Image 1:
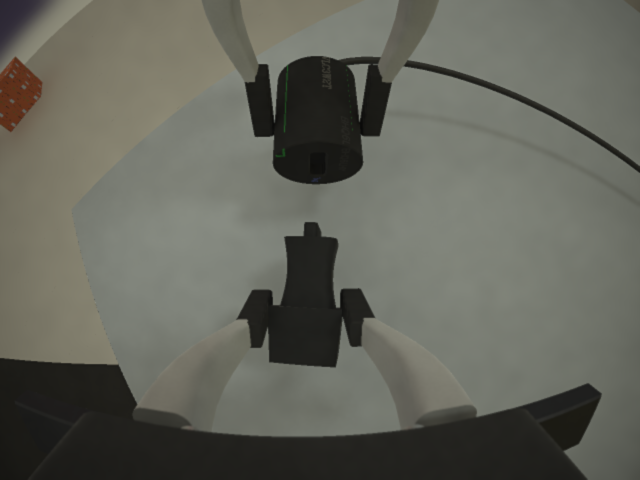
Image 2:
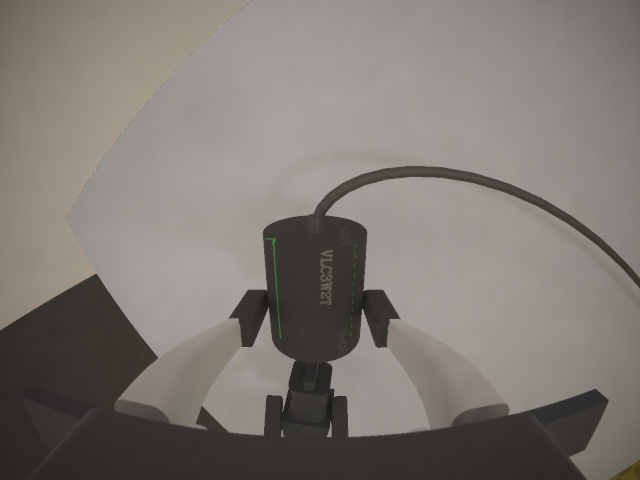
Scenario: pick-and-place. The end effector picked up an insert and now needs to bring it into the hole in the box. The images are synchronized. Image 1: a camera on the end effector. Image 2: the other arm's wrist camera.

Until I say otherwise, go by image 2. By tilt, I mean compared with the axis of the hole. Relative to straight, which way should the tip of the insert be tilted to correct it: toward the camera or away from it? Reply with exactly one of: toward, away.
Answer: away
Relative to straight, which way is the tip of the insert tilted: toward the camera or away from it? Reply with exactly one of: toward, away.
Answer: toward
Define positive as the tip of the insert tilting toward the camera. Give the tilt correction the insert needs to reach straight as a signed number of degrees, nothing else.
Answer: -5
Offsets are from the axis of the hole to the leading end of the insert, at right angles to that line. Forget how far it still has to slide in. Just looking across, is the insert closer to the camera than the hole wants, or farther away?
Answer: farther away
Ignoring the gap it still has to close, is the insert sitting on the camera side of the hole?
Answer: No
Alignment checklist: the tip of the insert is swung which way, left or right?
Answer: right
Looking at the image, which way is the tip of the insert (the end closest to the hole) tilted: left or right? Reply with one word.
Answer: right
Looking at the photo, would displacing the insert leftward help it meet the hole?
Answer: No
